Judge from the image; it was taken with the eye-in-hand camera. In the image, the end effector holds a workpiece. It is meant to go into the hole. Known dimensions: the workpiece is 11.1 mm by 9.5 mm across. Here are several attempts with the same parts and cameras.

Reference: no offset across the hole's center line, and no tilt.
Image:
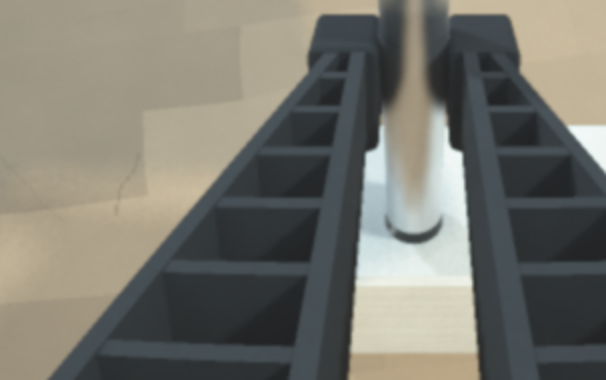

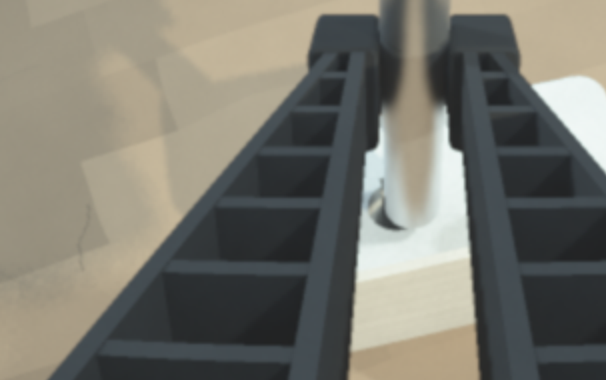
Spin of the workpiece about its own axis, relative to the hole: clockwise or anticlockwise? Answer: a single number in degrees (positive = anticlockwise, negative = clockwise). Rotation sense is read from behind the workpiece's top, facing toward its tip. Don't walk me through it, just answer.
-15
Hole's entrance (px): (396, 206)

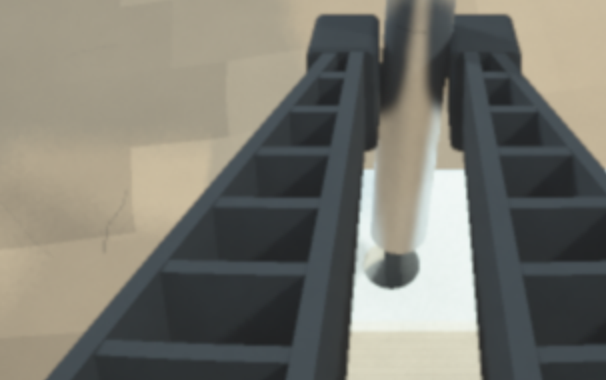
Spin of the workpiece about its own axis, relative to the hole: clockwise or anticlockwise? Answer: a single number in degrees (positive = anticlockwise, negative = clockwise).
29
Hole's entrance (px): (391, 264)

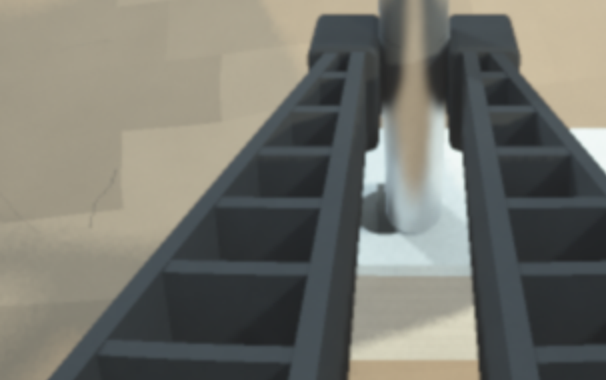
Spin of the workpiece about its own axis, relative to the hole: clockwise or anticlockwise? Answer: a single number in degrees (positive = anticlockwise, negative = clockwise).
0
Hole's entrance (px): (385, 212)

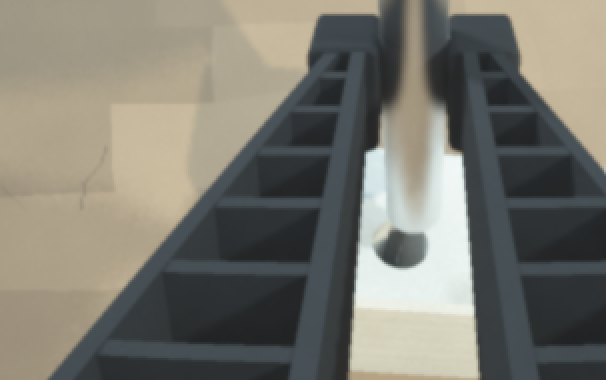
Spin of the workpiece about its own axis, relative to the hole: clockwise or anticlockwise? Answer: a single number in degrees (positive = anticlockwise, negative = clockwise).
0
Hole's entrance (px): (400, 244)
